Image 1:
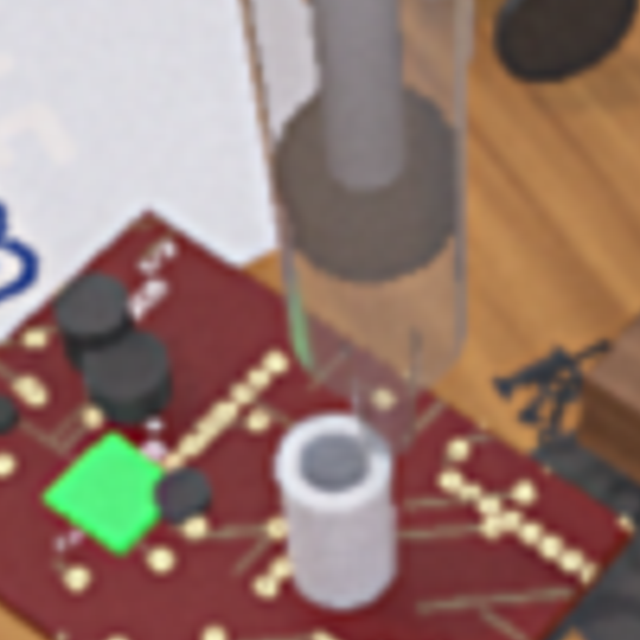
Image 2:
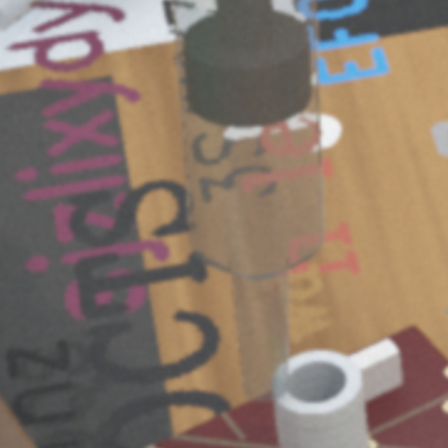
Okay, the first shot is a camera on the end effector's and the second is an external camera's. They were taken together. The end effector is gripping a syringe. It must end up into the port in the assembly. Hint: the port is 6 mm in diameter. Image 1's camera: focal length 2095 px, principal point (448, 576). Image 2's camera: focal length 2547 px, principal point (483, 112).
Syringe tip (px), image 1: (387, 431)
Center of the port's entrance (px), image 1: (334, 462)
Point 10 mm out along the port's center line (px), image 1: (327, 389)
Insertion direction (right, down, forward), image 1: [0.00, 0.50, 0.87]
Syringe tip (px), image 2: (266, 388)
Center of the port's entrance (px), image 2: (316, 381)
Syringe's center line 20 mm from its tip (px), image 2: (256, 215)
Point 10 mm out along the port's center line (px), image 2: (306, 305)
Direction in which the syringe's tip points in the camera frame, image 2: [0.00, 0.86, 0.51]
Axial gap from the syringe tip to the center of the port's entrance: 0.04 cm
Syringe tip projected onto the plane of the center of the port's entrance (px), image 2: (266, 391)
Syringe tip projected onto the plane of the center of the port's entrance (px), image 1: (387, 435)
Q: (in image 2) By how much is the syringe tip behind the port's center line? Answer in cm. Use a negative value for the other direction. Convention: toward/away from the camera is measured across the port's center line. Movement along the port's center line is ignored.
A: -0.03
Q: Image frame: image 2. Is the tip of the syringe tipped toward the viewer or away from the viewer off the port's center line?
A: Toward
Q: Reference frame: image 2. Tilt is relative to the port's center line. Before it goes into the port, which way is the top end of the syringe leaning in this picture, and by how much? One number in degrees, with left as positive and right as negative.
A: -4°
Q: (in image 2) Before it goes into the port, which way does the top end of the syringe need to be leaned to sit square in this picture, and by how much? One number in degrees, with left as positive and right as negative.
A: 4°
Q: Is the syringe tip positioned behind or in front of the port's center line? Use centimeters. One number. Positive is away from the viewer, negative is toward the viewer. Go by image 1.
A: 0.23
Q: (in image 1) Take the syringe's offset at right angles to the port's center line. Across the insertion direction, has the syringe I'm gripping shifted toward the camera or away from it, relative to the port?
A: It has shifted away from the camera.
